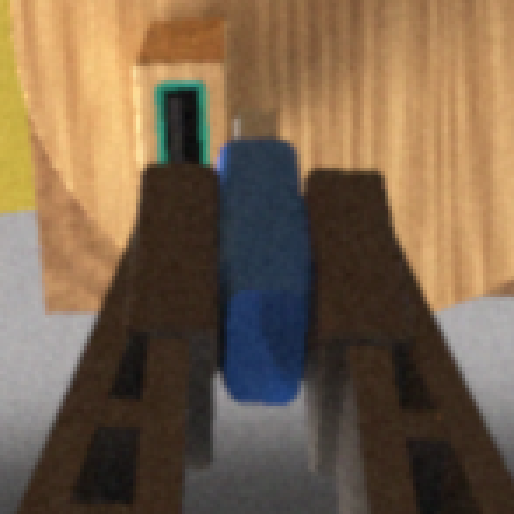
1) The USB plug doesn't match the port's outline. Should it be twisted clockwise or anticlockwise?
anticlockwise
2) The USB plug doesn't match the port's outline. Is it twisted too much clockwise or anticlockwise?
clockwise
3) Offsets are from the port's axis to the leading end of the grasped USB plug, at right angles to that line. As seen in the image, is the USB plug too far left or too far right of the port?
Too far right
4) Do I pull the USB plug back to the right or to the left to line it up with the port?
left
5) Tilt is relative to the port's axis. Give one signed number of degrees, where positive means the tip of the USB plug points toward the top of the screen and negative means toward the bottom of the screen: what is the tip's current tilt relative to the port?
8
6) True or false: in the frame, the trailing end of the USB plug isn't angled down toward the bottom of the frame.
False
